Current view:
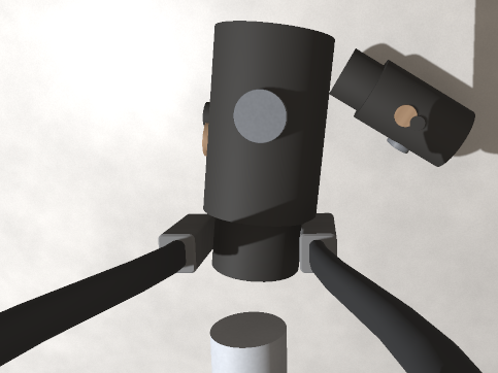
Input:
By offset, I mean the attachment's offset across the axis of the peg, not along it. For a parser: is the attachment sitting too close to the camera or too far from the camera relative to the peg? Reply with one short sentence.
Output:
It is too far from the camera.
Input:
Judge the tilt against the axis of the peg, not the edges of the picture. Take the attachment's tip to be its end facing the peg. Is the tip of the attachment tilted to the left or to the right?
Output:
The tip is tilted to the left.
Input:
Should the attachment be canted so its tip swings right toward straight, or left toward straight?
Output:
Right
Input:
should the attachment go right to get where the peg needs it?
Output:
no
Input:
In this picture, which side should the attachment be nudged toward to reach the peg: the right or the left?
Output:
It should be nudged toward the left.
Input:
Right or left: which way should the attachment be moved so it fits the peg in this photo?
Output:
left
